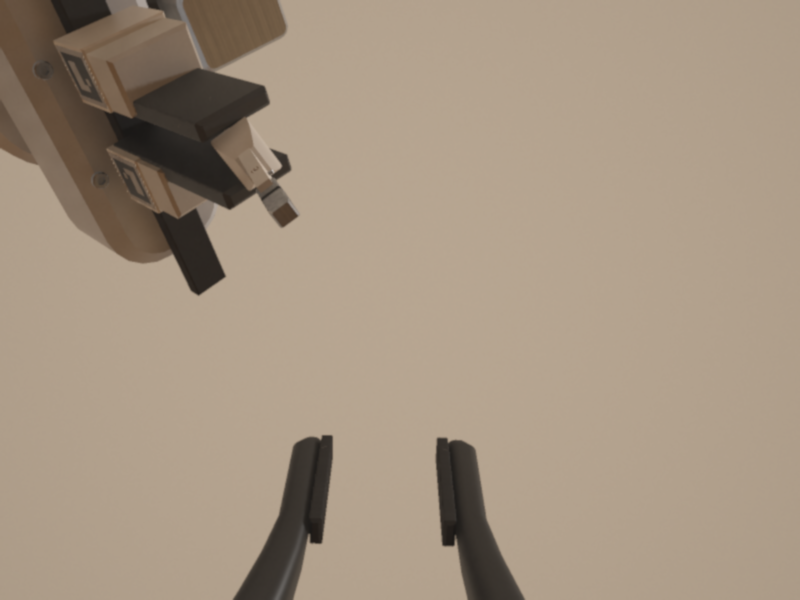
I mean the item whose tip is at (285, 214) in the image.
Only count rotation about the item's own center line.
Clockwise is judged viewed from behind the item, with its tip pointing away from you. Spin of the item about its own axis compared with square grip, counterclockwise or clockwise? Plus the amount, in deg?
clockwise, 17 deg
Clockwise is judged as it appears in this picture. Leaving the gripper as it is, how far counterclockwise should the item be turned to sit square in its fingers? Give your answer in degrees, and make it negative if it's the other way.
-17
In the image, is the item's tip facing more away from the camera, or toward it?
toward
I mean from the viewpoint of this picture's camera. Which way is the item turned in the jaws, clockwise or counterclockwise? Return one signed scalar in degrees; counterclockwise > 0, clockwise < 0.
+17
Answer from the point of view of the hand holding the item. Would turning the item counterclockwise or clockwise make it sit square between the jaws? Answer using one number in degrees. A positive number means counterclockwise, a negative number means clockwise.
+17
